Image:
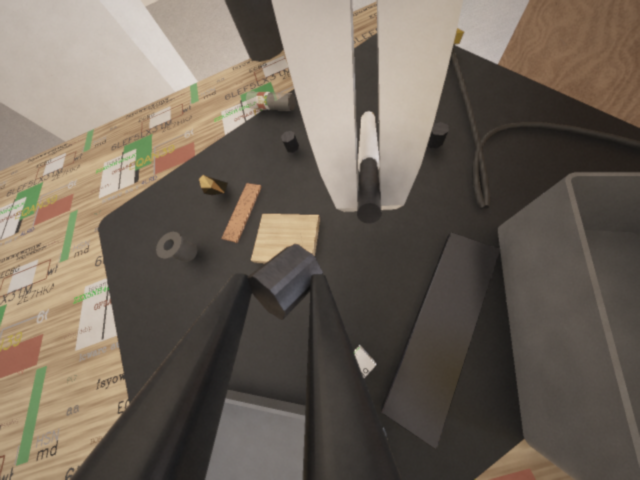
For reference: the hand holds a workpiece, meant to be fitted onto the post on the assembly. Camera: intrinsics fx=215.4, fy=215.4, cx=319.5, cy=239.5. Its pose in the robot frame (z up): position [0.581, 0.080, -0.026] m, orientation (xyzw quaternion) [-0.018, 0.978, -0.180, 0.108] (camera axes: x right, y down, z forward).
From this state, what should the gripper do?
Tilt the workpiece's rear end 28.7° right and 2.4° to the near side, pivoting on its leading end. Move the workpiece 18.7 mm right and 18.3 mm to the near side. Then guide it straight on.
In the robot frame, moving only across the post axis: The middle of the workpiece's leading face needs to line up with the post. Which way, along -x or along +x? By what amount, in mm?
-x, 22.3 mm
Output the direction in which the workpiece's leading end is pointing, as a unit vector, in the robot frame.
[-0.48, -0.74, -0.48]
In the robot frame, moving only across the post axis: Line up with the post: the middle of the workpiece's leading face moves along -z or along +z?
+z
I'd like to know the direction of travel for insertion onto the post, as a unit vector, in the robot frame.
[0.00, -0.88, -0.47]
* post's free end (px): [369, 213]
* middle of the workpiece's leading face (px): [304, 263]
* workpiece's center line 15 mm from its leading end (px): [272, 291]
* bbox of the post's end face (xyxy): [356, 203, 381, 223]
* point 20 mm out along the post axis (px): [369, 258]
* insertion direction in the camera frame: [0.16, -0.66, 0.74]
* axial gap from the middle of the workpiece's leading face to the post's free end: 9.6 mm
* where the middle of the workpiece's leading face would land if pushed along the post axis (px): [309, 245]
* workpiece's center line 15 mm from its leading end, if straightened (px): [293, 300]
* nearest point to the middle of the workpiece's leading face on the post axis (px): [369, 232]
